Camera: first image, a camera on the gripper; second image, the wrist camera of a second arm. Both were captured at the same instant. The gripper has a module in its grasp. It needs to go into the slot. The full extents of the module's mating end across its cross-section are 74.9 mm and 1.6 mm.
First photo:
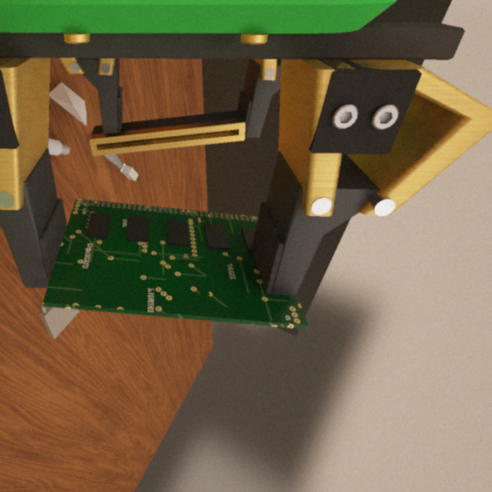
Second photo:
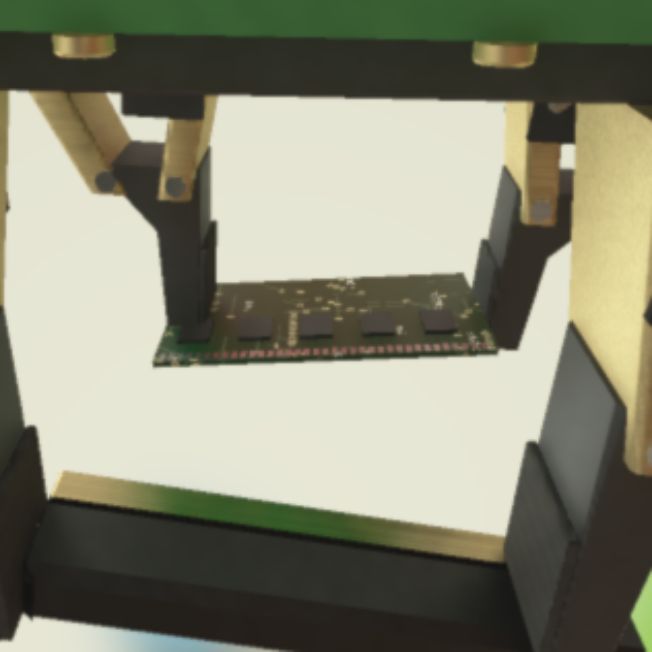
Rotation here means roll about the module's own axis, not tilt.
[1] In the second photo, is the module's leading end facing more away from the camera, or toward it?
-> toward

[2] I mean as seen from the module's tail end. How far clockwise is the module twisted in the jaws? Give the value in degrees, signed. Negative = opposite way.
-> 6

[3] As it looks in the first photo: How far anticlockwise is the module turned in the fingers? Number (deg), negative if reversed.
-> -6

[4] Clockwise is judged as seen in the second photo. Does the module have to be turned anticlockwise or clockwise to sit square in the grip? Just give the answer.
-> clockwise

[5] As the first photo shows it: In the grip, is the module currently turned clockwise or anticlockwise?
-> clockwise
